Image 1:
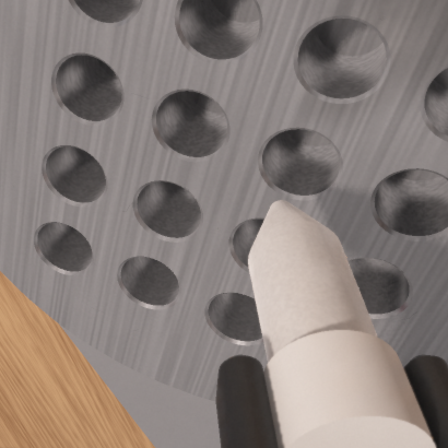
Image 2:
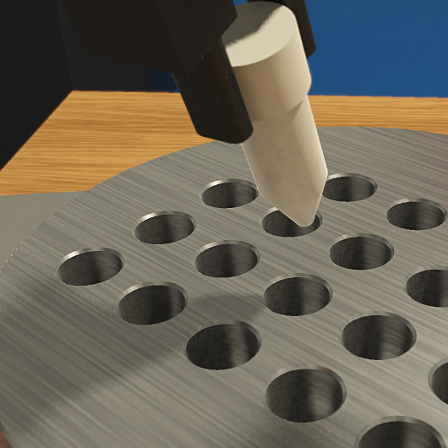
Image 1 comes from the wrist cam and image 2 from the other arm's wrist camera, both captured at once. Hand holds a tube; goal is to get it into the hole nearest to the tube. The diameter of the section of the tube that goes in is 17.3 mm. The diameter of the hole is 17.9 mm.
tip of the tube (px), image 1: [280, 208]
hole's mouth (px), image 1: [299, 165]
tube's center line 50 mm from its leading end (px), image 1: [341, 417]
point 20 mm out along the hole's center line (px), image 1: [284, 213]
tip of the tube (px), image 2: [305, 220]
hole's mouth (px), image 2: [296, 293]
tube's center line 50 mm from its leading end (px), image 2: [255, 62]
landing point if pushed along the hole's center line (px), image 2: [308, 296]
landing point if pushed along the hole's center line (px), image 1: [299, 152]

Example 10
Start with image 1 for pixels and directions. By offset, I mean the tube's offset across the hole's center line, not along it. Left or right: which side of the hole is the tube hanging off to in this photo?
left

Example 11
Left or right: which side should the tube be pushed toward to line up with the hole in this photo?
right

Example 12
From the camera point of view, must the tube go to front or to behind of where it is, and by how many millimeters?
To behind, 3.2 mm

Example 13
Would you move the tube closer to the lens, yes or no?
No

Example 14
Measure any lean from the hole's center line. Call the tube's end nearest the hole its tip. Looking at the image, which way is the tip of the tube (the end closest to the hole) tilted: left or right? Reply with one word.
left

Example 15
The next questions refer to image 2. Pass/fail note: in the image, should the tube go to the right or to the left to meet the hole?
To the left

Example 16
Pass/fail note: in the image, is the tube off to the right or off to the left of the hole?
Off to the right
